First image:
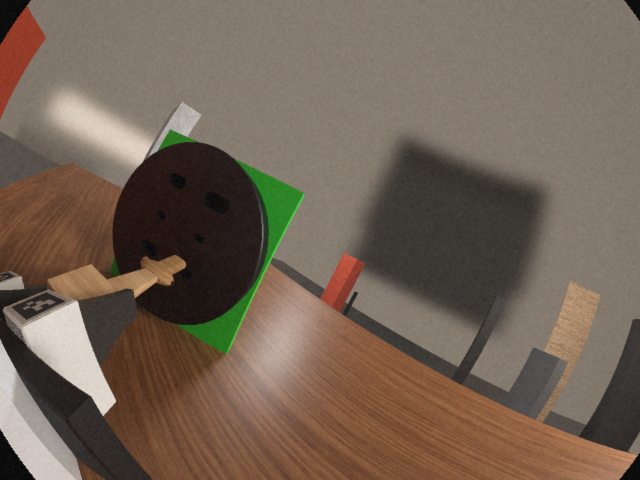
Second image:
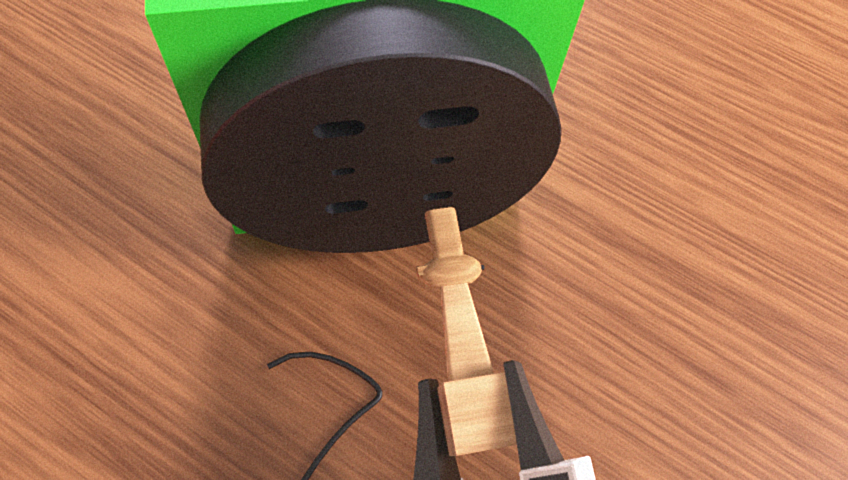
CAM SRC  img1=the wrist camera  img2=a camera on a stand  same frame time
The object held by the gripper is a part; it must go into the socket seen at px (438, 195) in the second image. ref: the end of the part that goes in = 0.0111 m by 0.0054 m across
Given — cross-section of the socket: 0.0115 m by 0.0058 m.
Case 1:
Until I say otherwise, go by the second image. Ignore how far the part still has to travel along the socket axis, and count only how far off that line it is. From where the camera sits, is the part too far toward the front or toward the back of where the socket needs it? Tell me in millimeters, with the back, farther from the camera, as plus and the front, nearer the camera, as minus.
-9 mm
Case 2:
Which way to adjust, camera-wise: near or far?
Far.
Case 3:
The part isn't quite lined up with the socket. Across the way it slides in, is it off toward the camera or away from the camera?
toward
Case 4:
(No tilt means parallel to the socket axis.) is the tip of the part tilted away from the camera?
no
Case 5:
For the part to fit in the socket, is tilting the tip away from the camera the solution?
Yes
